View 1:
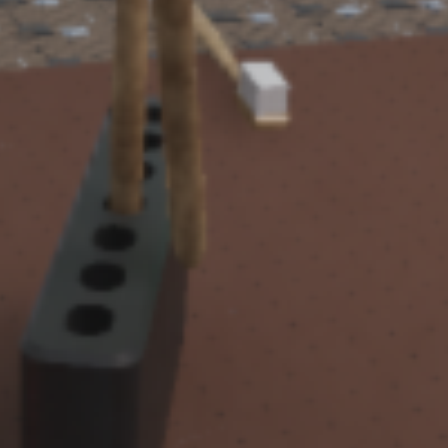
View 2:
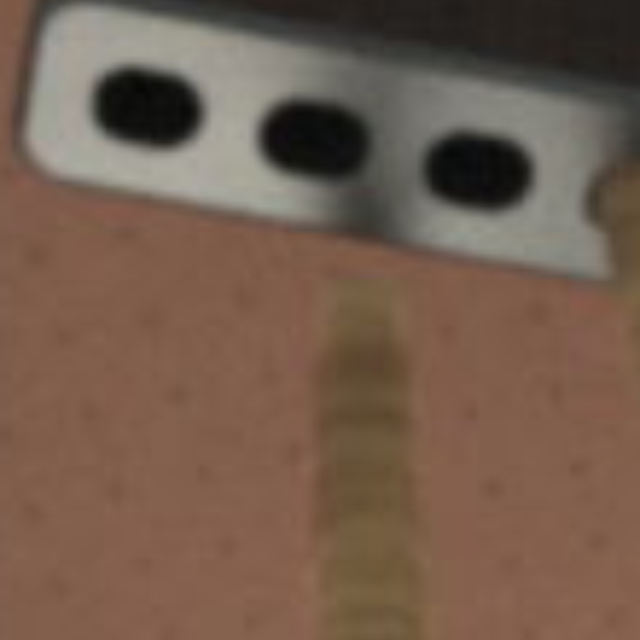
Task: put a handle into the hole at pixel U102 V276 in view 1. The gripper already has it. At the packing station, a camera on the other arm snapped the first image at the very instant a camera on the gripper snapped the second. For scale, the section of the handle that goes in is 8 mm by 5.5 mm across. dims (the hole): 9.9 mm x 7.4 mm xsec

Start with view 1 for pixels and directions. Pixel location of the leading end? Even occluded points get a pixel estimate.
(190, 261)

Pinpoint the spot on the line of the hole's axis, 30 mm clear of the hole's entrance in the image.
(107, 96)

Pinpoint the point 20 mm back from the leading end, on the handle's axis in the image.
(182, 148)

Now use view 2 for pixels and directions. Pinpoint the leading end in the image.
(362, 297)

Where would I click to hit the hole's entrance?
(313, 140)

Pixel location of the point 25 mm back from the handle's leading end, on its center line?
(364, 403)

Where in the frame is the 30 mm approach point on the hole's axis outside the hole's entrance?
(314, 298)

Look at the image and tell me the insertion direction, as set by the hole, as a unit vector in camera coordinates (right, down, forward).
[-0.01, -0.45, 0.89]

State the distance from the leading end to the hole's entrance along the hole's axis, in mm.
0.4

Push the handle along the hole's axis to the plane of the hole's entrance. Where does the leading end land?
(362, 295)

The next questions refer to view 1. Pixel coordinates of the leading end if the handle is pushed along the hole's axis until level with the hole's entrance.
(190, 263)

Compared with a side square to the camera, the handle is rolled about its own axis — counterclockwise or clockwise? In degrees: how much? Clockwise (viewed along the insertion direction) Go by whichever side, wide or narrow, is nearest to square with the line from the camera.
Unclear from this view: probably between 28° clockwise and 15° counterclockwise. I'd look again from closer, or from another side.

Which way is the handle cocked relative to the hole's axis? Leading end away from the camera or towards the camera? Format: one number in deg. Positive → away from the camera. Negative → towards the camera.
1

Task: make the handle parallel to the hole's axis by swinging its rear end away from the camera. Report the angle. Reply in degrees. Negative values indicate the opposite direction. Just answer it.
1

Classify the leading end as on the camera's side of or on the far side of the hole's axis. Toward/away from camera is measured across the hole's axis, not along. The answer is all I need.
far side

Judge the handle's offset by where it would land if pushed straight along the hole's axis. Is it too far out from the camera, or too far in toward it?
Too far out from the camera, 5.9 mm.

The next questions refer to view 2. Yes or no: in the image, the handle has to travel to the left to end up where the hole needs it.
Yes

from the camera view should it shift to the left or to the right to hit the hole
to the left

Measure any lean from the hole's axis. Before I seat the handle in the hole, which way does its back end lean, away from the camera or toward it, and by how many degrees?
Toward the camera, by 7 degrees.

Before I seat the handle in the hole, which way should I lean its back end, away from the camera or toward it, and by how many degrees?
Away from the camera, by 7 degrees.
